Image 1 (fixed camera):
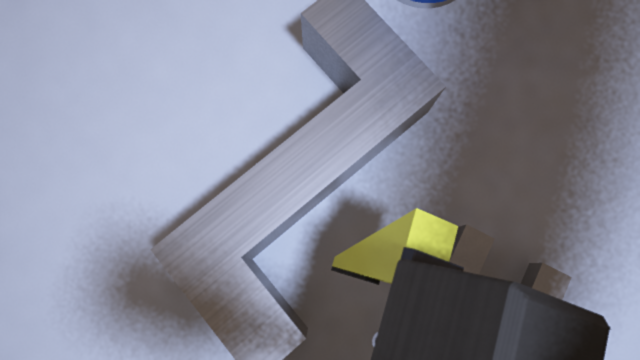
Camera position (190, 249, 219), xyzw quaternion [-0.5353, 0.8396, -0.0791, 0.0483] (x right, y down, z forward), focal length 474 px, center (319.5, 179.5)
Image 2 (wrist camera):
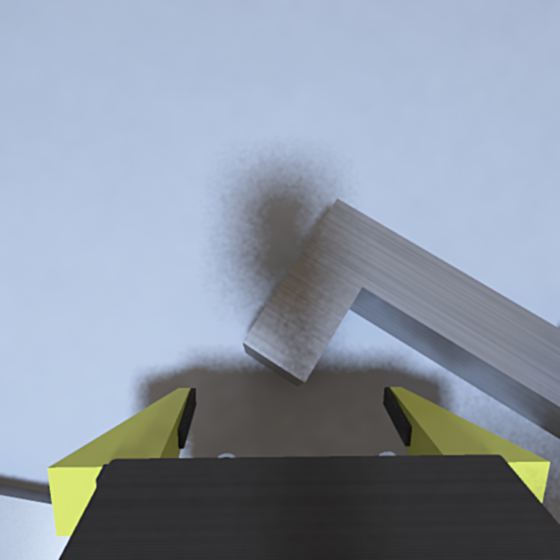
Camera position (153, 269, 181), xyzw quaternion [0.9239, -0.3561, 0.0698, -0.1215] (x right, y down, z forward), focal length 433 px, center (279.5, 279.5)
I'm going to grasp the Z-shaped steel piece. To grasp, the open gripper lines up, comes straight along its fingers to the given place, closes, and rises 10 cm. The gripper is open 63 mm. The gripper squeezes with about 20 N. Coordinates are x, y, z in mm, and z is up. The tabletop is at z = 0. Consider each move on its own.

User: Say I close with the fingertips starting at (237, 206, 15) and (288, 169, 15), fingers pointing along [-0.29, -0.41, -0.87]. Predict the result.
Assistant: A finger hits the Z-shaped steel piece on the way in.

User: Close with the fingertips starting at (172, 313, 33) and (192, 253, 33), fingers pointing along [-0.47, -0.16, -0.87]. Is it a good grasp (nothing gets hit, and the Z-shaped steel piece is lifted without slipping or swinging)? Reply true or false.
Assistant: false

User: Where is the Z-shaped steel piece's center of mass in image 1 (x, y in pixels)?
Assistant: (304, 173)
